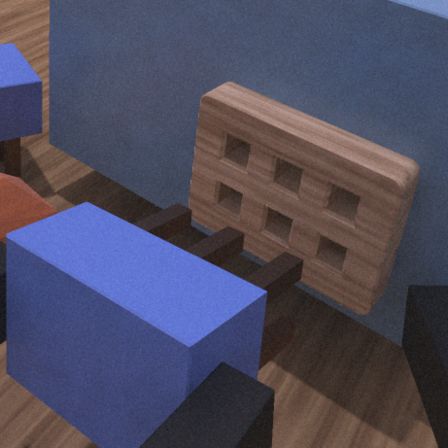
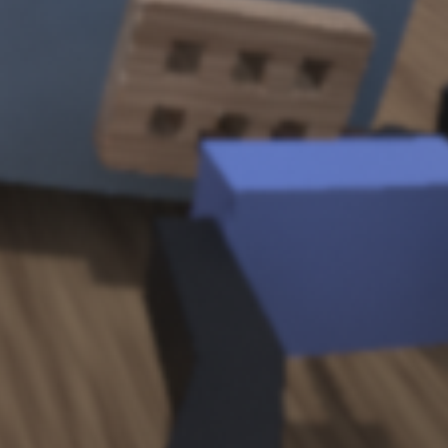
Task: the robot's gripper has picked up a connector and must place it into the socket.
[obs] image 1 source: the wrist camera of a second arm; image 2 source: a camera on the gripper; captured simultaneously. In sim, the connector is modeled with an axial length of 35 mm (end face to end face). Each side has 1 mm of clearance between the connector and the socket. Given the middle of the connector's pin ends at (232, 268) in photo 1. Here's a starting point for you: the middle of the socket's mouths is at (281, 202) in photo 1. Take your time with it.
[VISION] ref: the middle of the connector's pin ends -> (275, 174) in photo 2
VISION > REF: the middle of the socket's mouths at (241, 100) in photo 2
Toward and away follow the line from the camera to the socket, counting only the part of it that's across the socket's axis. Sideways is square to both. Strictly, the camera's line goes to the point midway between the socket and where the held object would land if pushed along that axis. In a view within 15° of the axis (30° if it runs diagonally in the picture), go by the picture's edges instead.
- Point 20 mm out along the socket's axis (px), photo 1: (222, 253)
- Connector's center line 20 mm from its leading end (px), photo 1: (156, 316)
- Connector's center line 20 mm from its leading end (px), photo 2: (317, 226)
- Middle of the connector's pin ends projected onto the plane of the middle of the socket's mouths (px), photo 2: (242, 122)
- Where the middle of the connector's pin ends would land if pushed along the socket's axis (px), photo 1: (284, 222)
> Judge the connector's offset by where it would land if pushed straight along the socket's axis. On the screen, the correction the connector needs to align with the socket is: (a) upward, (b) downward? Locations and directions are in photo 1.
(a) upward
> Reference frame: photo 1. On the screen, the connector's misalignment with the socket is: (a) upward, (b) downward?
(b) downward
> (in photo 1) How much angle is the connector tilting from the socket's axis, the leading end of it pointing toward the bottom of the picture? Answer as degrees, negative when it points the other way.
7
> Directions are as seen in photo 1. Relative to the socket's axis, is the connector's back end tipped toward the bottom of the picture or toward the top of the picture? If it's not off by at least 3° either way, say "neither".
Up
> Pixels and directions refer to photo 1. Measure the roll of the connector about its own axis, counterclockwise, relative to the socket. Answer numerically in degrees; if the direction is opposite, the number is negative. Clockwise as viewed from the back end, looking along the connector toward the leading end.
8
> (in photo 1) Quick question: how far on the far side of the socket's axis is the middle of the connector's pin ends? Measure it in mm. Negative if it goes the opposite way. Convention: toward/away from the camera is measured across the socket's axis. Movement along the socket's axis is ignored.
3
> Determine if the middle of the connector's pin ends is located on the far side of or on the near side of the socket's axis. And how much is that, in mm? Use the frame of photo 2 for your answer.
Far side, 4 mm
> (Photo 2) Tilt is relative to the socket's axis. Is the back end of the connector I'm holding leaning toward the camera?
Yes.
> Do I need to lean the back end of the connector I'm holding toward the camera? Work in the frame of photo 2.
No.
